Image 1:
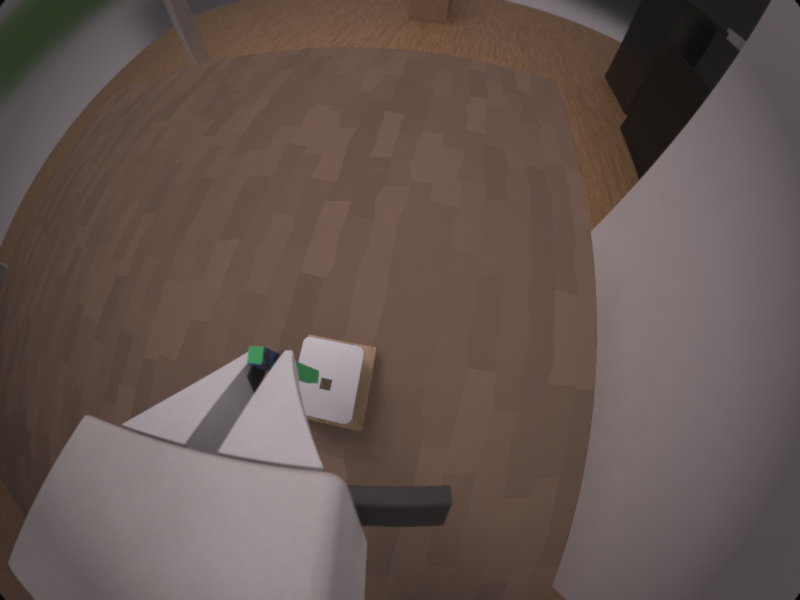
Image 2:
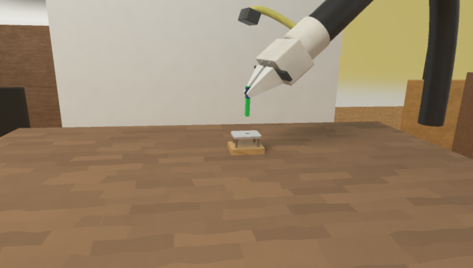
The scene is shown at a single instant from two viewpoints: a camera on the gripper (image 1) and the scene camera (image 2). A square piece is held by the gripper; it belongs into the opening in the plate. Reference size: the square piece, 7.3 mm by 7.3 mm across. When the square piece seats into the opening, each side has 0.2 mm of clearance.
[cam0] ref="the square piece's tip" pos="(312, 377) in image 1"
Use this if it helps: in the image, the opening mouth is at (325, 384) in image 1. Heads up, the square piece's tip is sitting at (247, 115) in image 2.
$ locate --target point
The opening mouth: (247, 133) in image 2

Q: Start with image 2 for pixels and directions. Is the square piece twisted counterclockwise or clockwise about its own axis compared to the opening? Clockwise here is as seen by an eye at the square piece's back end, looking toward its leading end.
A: counterclockwise
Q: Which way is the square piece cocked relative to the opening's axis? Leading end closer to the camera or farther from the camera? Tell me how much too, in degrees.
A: 9° farther
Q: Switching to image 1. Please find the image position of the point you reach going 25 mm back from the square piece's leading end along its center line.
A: (292, 369)
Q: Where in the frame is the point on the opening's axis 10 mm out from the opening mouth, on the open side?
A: (322, 383)
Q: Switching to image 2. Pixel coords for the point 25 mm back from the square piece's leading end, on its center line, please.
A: (247, 103)
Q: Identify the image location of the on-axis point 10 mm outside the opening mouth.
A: (247, 128)
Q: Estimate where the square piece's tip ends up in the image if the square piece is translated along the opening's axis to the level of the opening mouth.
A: (246, 133)
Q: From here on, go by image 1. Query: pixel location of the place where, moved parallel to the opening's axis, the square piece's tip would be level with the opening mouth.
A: (326, 381)
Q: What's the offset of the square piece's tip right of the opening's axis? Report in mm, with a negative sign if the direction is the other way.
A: 0.3
